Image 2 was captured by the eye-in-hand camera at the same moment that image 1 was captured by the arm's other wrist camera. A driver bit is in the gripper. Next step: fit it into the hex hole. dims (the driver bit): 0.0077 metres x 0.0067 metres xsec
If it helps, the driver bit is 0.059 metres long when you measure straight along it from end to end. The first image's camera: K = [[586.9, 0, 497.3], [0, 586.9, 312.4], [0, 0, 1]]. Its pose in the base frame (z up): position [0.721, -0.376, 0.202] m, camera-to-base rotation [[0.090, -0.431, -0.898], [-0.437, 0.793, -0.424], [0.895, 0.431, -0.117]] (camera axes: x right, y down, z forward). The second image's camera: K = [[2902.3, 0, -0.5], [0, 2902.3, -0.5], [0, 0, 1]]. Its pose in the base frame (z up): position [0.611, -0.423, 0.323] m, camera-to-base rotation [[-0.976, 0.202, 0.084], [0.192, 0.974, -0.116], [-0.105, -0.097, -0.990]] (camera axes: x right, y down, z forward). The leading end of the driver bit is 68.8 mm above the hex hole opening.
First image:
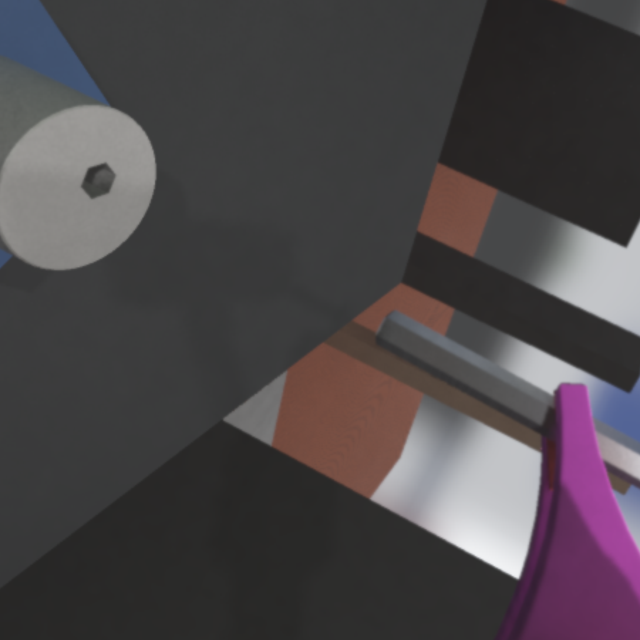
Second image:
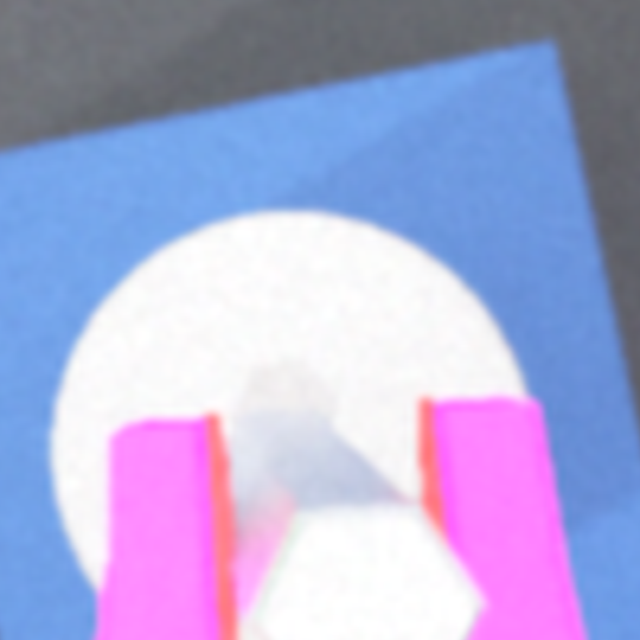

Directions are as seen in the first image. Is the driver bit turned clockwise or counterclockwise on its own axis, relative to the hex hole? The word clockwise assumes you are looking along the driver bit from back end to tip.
clockwise
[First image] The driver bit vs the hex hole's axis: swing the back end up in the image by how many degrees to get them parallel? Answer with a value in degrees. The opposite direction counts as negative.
2
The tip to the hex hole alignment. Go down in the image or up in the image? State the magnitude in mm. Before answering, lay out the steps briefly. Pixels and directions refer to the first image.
Tip at (383, 325), hex hole at (98, 180)
Gap along the axis ≈ 68.8 mm
Pushed straight in, it lands at (97, 183)
Its miss has a component of 3.1 px down in the image
Scale that way ≈ 4.81 px/mm
Offset = 3.1 / 4.81 = 0.6 mm
Final answer: 0.6 mm up
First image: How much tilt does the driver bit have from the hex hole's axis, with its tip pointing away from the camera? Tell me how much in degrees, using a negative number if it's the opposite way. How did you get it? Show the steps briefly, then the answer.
Tip at (383, 325)
50 mm back along its center line: (612, 450)
If it were straight, that would be at (618, 442)
The difference has a component of 1.8 px farther from the camera
At about 0.86 px/mm, that's 1.8 / 0.86 = 2.1 mm
Its back end leans asin(2.1 / 50) = 2° that way, so its tip points closer to the camera
Final answer: -2
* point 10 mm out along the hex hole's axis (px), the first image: (138, 200)
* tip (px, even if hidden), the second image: (282, 473)
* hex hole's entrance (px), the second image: (285, 407)
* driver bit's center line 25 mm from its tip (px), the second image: (308, 517)
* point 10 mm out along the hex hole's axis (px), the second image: (284, 413)
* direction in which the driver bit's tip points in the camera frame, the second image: [0.05, 0.09, 1.00]
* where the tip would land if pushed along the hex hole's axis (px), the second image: (290, 414)
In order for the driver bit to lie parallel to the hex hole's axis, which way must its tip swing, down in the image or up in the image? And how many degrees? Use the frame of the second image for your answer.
1° down
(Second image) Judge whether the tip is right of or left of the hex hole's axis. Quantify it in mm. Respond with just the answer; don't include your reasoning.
0.4 mm right
